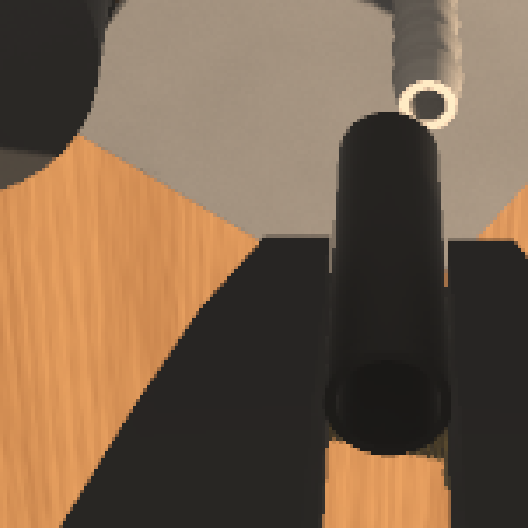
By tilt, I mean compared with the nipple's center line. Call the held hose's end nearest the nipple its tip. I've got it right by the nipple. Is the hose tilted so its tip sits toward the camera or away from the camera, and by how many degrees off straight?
Tip away from the camera, 2.7°
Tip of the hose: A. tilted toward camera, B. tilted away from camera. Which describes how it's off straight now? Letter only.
B
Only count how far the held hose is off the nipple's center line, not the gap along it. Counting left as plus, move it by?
-5.2 mm
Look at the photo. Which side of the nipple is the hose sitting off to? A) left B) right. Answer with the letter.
A
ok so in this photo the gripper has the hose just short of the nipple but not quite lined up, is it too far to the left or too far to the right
too far to the left
